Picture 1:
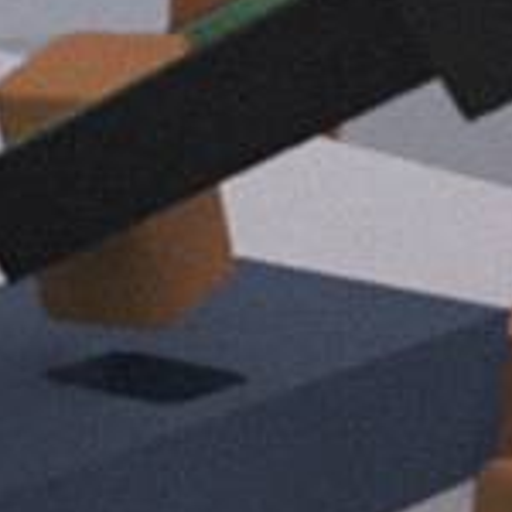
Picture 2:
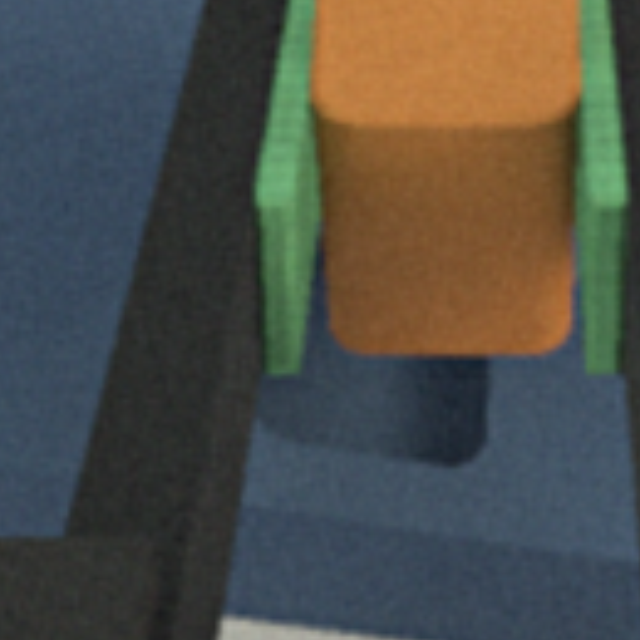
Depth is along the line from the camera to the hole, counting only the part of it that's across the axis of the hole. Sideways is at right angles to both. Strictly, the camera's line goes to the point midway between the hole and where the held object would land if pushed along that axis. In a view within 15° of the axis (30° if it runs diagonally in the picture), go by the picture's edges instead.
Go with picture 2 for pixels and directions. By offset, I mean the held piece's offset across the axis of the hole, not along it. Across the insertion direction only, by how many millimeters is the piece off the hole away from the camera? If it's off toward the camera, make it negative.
+4 mm

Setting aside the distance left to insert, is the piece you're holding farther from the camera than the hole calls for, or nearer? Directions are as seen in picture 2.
Farther

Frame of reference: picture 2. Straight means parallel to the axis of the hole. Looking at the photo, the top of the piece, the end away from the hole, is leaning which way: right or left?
left

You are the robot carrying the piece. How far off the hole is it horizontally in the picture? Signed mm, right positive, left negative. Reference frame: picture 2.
+1 mm
